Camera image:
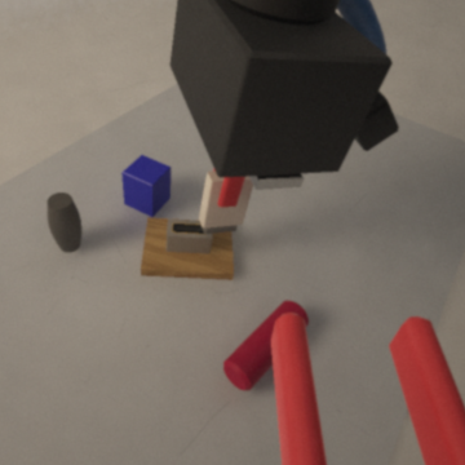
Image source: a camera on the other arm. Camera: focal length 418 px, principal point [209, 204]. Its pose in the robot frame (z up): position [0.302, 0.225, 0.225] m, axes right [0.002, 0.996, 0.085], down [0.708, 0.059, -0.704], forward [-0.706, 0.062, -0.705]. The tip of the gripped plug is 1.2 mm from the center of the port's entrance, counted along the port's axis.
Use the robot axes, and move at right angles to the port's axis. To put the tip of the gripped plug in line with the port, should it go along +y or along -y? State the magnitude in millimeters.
-y, 18.9 mm
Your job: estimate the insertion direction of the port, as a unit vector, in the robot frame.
[0.00, 0.00, -1.00]
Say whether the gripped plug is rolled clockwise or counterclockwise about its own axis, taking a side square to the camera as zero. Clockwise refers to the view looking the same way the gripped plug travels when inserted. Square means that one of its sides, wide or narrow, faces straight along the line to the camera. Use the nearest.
Counterclockwise
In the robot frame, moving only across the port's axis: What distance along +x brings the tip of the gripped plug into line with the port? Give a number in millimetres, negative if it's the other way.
0.0
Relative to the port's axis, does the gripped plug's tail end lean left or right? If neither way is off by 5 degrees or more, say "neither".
neither
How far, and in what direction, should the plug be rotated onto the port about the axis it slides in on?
15.5 degrees clockwise
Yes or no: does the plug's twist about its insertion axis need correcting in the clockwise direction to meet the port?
Yes
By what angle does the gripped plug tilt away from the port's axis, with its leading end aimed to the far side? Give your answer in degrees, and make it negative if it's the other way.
-5.4
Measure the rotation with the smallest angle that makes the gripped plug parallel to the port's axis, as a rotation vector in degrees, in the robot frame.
[4, 5, 0]
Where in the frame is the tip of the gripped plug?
[219, 228]
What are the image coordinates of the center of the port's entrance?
[189, 228]
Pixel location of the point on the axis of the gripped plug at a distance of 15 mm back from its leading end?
[223, 211]
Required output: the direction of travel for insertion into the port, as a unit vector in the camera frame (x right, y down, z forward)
[-0.09, 0.70, 0.71]
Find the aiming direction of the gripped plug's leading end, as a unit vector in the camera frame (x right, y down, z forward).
[-0.15, 0.76, 0.63]
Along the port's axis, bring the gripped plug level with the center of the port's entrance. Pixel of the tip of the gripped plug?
[219, 230]
